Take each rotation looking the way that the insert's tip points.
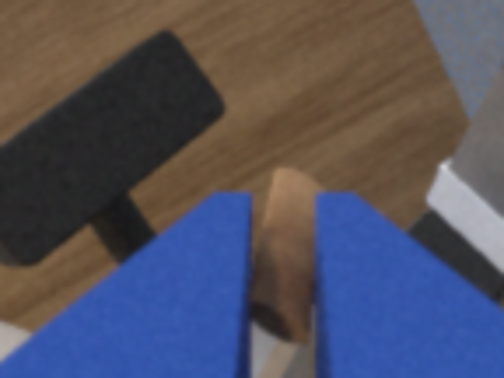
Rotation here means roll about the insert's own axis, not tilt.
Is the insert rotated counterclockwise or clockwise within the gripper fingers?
Clockwise
